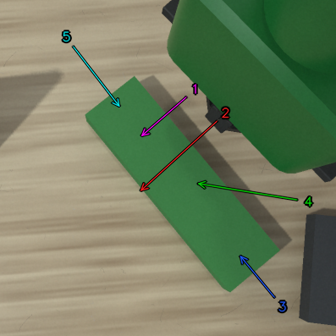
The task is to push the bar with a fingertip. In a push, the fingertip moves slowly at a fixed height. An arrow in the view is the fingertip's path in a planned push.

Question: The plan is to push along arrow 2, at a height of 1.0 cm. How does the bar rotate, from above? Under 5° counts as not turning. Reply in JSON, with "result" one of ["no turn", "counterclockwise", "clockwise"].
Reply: {"result": "counterclockwise"}
